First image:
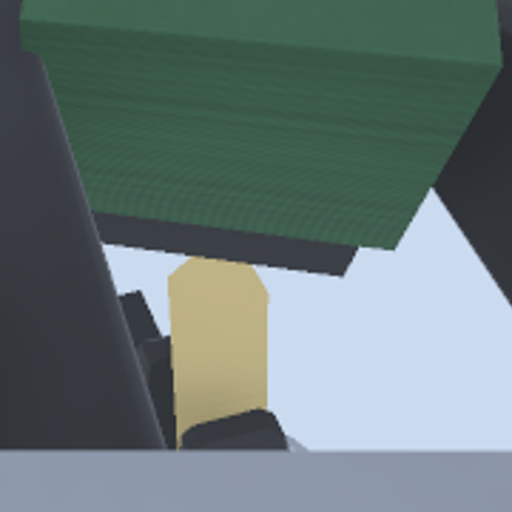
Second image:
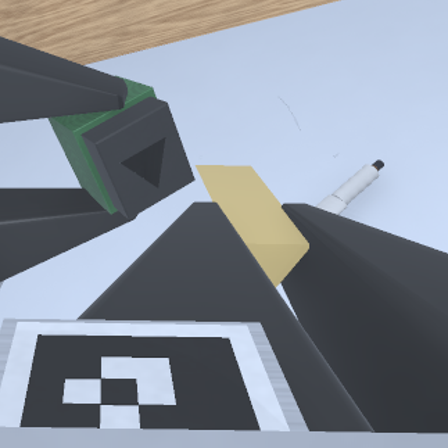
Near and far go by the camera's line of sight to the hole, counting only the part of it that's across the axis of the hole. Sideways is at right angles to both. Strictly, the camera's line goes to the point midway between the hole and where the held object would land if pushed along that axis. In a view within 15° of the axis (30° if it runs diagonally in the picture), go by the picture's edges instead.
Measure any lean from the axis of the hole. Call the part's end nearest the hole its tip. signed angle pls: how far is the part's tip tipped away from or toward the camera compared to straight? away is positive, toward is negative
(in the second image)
+18°
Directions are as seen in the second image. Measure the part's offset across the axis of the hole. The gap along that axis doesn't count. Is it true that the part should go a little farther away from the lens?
Yes
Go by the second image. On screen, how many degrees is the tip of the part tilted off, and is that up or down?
12°, up
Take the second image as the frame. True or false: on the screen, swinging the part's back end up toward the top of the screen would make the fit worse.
False
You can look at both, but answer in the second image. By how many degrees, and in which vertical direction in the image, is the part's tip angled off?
12° up
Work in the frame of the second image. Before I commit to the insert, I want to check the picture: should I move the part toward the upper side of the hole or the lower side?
Move it toward the lower side in the picture.
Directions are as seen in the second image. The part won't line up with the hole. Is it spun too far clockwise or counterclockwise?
It's spun 25° too far clockwise.
